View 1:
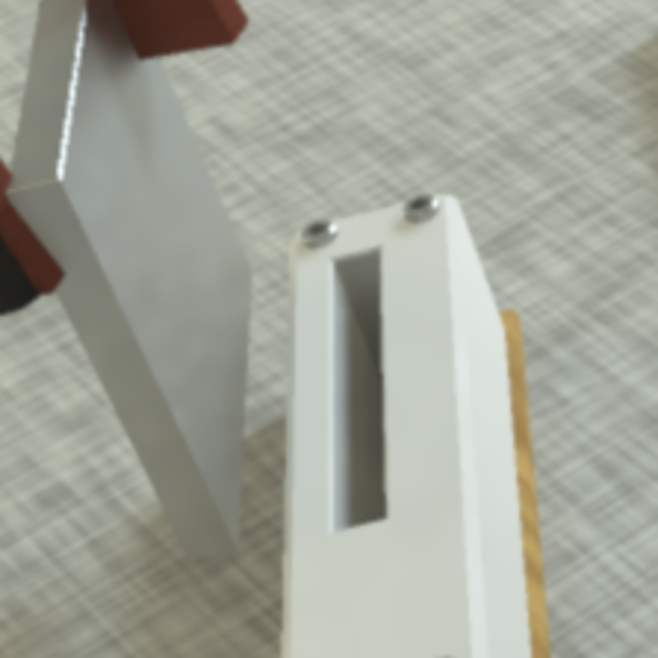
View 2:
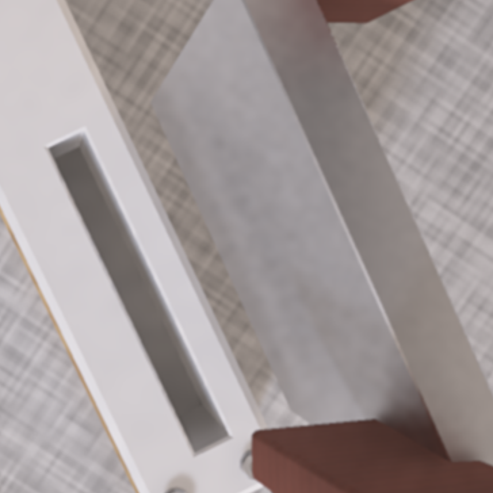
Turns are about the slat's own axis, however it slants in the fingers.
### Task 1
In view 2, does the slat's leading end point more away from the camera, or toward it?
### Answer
Away

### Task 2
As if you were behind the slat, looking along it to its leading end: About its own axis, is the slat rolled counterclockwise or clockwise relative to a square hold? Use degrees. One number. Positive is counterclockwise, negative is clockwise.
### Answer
23
